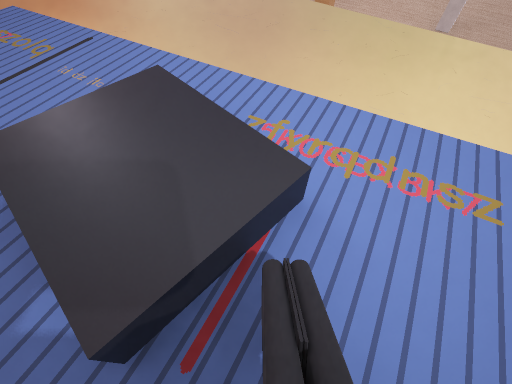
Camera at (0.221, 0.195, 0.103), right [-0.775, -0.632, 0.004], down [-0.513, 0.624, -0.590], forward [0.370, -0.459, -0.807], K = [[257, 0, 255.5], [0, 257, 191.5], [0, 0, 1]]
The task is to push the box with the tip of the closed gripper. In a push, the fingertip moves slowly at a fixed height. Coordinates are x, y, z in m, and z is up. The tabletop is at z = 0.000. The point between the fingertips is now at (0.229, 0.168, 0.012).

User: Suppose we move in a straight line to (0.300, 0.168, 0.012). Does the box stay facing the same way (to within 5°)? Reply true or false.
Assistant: true
